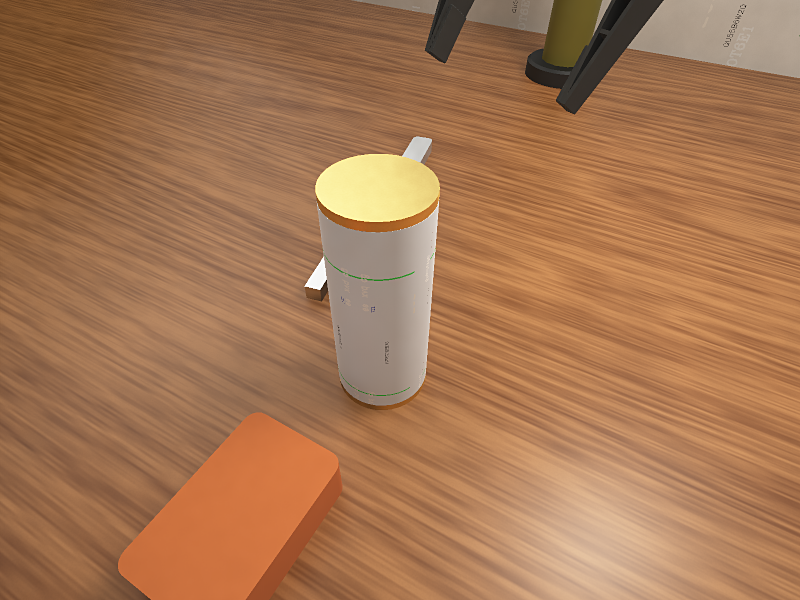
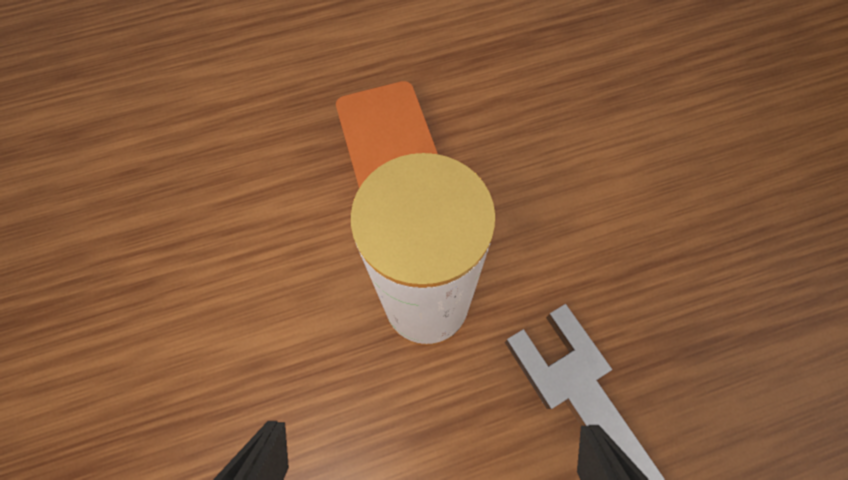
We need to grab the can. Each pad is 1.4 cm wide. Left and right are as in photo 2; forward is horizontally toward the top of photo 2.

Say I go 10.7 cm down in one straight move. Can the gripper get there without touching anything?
Yes.
